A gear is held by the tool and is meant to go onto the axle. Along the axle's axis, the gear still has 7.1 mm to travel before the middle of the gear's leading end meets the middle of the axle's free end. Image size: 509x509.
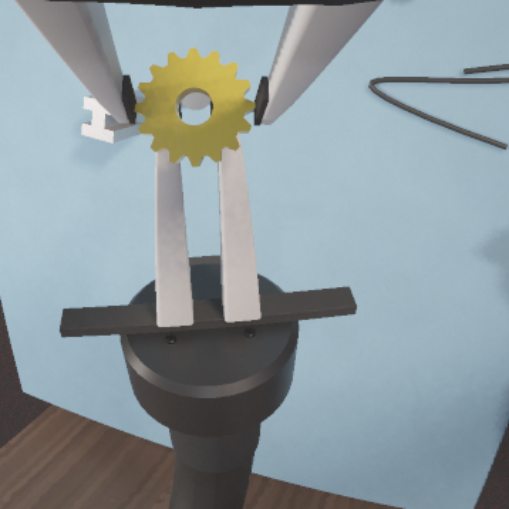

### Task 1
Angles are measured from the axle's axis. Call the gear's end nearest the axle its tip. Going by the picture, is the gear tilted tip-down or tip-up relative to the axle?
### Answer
tip-down

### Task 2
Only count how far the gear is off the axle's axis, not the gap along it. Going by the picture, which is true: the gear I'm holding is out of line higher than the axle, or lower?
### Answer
lower

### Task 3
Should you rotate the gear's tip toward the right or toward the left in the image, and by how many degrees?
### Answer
Toward the left, 6°

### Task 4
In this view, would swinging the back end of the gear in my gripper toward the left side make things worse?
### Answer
Yes
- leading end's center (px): (196, 110)
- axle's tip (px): (196, 94)
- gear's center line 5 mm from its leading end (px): (195, 108)
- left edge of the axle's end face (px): (180, 94)
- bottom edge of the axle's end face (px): (196, 110)
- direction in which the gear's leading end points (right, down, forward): [0.06, -0.11, 0.99]
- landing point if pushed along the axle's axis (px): (195, 106)
